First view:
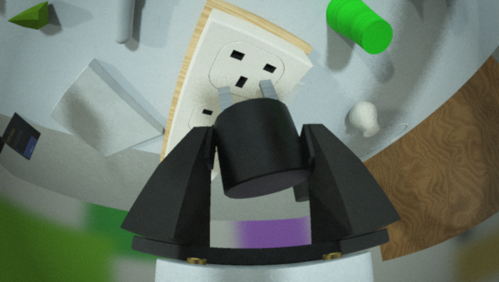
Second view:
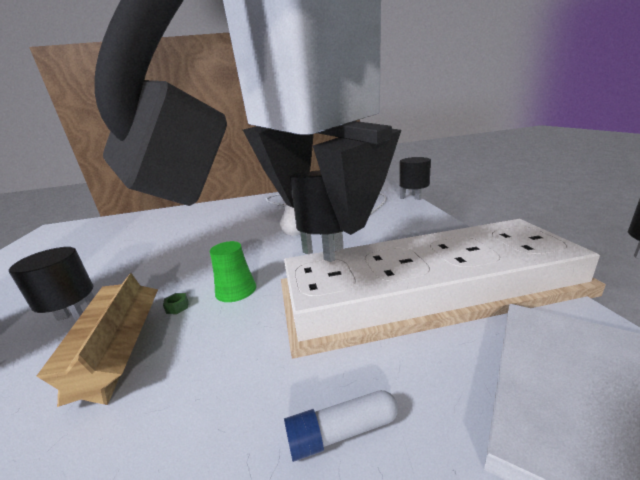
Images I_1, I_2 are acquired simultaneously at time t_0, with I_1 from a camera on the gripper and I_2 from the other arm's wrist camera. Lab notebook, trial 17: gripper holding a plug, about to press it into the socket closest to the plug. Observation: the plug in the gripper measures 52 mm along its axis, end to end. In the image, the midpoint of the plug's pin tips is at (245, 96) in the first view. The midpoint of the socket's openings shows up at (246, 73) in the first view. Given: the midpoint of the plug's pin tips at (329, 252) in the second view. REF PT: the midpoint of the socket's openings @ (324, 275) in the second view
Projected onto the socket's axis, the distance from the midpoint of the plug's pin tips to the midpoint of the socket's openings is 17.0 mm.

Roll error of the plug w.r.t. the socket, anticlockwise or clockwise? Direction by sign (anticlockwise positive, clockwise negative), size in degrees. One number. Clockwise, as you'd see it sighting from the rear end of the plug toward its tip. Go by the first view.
30
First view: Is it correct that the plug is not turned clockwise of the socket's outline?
Yes
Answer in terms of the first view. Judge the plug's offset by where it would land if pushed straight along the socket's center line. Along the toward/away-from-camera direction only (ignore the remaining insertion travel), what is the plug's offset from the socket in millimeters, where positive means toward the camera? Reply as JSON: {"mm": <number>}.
{"mm": -4.1}
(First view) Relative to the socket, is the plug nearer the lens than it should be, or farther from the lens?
Farther
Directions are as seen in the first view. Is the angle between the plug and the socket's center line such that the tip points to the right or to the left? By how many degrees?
Left, 6°
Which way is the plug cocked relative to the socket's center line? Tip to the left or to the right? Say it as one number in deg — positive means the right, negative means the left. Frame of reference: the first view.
-6
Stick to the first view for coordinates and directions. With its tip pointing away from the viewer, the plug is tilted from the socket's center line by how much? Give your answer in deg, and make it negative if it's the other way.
-6
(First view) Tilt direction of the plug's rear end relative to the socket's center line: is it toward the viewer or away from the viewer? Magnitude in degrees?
Away, 6°
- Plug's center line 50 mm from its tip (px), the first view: (267, 181)
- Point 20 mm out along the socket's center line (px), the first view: (250, 94)
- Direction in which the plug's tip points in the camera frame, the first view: [-0.21, -0.86, 0.46]
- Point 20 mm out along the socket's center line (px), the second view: (321, 249)
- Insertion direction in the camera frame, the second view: [0.09, 0.90, 0.42]
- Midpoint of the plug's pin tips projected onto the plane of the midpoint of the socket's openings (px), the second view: (331, 274)
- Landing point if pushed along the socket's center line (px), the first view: (242, 79)
